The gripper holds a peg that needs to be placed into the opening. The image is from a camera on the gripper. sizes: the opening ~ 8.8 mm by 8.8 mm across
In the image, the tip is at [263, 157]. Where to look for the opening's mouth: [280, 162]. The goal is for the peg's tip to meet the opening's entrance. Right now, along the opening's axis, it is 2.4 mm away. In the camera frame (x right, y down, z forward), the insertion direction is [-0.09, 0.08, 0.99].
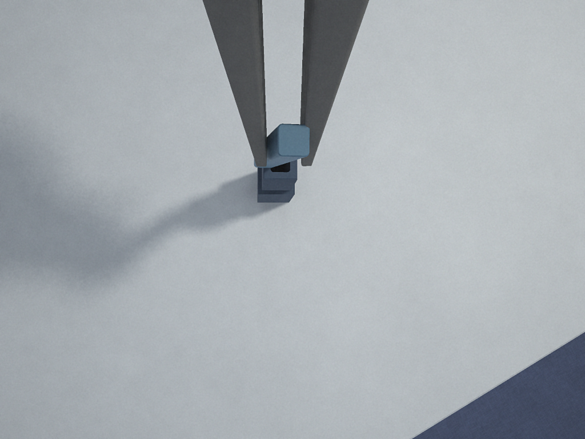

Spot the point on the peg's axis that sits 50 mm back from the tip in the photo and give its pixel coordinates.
[280, 147]
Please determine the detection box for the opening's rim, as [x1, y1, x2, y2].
[270, 152, 290, 172]
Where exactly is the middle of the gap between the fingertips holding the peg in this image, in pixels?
[283, 151]
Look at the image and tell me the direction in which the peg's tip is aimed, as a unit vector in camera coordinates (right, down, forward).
[-0.18, -0.08, 0.98]
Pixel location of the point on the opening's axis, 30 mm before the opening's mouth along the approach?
[285, 144]
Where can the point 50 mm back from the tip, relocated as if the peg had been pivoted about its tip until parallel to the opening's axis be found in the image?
[267, 121]
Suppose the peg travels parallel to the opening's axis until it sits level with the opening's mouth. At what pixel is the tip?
[263, 159]
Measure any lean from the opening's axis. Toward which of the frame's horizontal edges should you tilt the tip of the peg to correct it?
Toward the bottom edge
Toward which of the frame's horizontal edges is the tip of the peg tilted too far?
Toward the top edge
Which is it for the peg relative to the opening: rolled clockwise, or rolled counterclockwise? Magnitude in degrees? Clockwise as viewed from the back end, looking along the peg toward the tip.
0.0°
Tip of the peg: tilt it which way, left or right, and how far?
4.9° to the right
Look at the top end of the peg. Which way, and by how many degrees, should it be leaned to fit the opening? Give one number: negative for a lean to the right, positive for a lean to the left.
+4.9°
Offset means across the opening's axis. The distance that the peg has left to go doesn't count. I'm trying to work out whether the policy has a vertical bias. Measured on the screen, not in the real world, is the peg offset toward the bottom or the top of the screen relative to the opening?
Top
